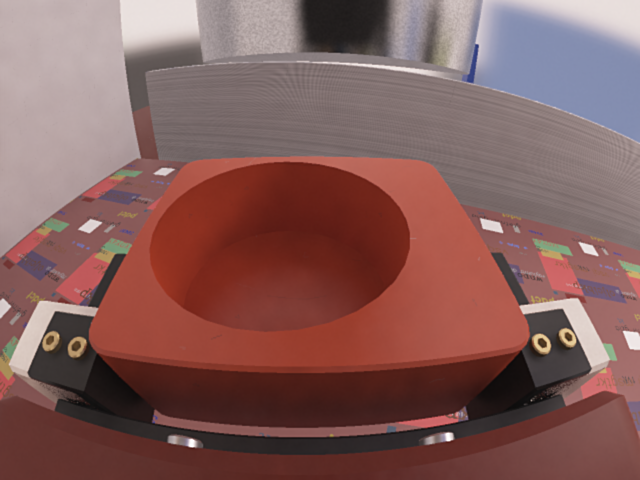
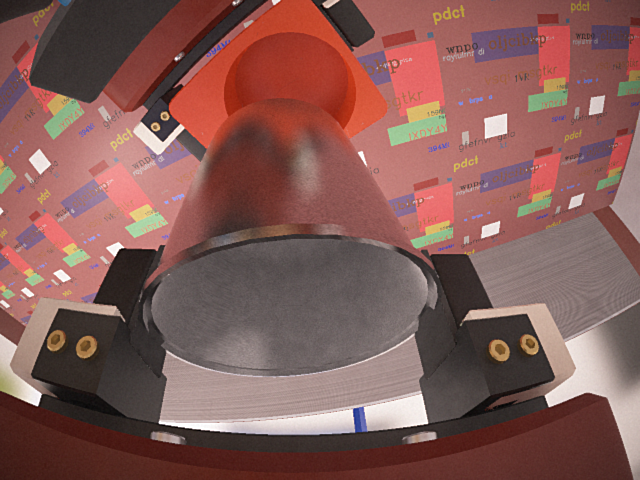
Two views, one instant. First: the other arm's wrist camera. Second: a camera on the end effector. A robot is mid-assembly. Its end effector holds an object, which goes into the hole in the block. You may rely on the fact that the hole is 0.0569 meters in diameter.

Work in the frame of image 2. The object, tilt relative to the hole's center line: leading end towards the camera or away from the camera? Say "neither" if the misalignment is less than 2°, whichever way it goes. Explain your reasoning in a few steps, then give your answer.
If it were straight, the object would be seen about 28° from end-on
It's seen about 35° from end-on
Its rear end leans 35 - 28 = 7° away from the camera, so its leading end points towards the camera
Final answer: towards

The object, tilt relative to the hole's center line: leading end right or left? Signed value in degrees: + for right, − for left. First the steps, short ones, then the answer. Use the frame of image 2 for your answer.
Leading end at (279, 164)
50 mm back along its center line: (288, 281)
If it were straight, that would be at (268, 266)
The difference has a component of 21.1 px right
At about 4.13 px/mm, that's 21.1 / 4.13 = 5.1 mm
Its rear end leans asin(5.1 / 50) = 6° that way, so its leading end points left
Final answer: -6

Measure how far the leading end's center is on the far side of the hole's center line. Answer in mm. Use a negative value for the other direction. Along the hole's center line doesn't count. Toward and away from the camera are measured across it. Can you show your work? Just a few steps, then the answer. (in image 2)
Image 2: leading end at (279, 164), hole at (289, 97)
Image 1: leading end at (336, 59), hole at (277, 219)
Let g be the gap along the axis, d the offset away from image 2's camera, and s the offset to the right in image 2
s ≈ -0.4 mm
In image 2 it looks 24.3 mm out along the axis: 0.28 g + 0.96 d + 0.01 s = 24.3
In image 1 it looks 31.3 mm out along the axis: 0.81 g + 0.35 d + 0.47 s = 31.3
Solving: g = 32.0 mm, d = 16.0 mm
Final answer: +16.0

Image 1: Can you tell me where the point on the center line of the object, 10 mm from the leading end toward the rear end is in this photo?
(338, 12)

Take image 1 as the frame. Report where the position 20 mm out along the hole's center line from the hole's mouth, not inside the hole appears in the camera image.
(272, 130)

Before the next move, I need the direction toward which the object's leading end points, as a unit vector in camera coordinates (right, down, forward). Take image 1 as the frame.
[-0.03, 0.85, 0.52]

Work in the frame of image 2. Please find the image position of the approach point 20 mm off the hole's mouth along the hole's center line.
(287, 111)

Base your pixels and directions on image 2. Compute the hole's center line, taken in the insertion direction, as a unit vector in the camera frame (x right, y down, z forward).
[-0.05, -0.67, 0.74]

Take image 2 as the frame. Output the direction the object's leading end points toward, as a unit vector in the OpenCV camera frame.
[-0.13, -0.75, 0.64]

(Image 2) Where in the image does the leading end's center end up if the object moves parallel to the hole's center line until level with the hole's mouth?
(283, 130)

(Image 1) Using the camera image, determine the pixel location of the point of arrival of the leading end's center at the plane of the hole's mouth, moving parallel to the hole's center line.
(330, 192)

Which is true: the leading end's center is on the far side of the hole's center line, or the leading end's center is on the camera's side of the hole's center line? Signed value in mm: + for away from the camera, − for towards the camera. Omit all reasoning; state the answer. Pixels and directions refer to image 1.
+10.7

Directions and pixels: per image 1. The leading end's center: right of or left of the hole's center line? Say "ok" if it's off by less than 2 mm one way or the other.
right
